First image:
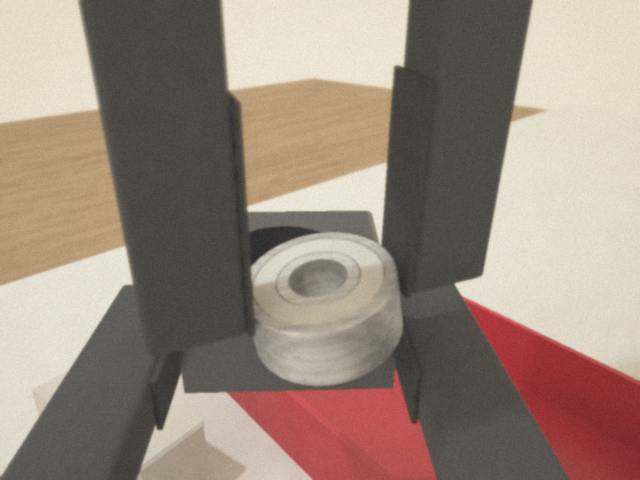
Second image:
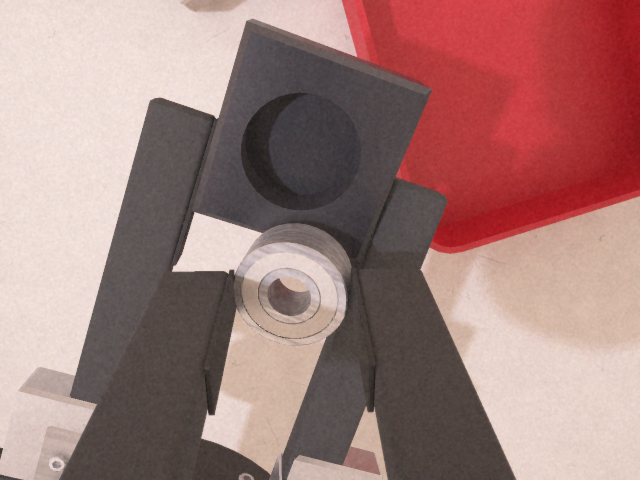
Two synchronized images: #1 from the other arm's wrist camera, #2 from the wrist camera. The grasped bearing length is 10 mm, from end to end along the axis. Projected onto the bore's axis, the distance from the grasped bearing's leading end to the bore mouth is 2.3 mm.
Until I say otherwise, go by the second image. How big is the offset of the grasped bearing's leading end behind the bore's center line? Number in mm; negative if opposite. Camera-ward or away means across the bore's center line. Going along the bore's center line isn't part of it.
27

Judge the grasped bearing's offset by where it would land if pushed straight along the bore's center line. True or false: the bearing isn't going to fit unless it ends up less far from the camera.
True

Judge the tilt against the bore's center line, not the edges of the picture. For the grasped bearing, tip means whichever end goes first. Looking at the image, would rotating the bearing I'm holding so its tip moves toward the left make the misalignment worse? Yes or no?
No

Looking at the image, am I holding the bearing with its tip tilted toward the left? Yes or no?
No
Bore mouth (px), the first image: x=282, y=256
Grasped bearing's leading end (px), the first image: x=327, y=326
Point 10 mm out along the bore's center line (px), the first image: x=280, y=212
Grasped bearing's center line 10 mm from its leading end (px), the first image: x=318, y=279
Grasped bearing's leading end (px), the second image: x=298, y=273
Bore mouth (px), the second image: x=301, y=153
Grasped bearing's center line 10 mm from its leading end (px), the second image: x=289, y=295
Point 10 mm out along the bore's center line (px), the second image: x=301, y=167
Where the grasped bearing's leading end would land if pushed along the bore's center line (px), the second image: x=298, y=269
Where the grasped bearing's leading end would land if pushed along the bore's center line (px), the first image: x=327, y=337
